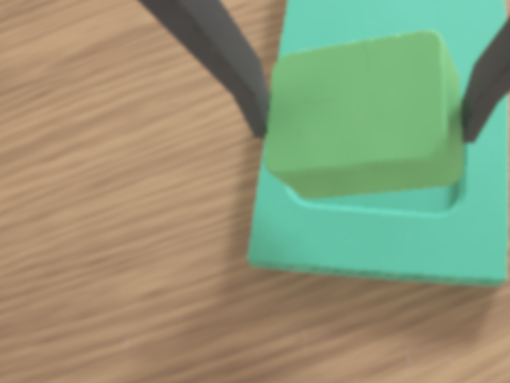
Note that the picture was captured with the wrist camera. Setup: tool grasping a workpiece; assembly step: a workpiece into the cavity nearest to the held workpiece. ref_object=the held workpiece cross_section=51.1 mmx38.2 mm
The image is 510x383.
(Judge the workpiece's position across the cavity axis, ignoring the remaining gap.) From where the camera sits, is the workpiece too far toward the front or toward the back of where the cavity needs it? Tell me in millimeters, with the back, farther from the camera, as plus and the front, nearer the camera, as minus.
-8.2 mm

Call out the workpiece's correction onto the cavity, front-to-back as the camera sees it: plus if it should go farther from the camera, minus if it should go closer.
+8.2 mm
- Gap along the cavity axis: 28.1 mm
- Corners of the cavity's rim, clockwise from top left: (303, 81), (462, 94), (459, 213), (287, 199)

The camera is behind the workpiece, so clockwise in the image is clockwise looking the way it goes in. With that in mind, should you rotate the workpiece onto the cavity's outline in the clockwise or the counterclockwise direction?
Rotate it in the clockwise direction.

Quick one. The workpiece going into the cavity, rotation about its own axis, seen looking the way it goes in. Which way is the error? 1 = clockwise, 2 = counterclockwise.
2
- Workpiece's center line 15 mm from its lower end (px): (360, 111)
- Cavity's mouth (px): (378, 145)
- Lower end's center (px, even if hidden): (377, 133)
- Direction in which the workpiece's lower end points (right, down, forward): [0.32, 0.39, 0.86]
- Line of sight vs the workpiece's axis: 30.6°

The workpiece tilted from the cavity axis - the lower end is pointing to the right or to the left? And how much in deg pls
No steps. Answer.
20.0° right
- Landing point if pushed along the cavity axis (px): (375, 167)
